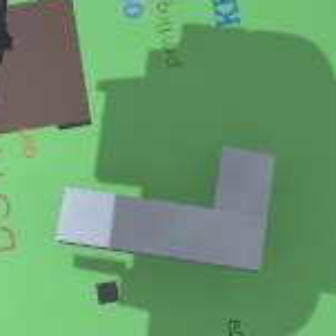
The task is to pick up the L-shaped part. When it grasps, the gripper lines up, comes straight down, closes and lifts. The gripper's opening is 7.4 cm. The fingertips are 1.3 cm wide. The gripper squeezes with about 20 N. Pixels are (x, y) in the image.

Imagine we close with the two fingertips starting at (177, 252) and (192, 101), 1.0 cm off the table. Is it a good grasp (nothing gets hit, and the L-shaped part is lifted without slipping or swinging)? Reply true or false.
false
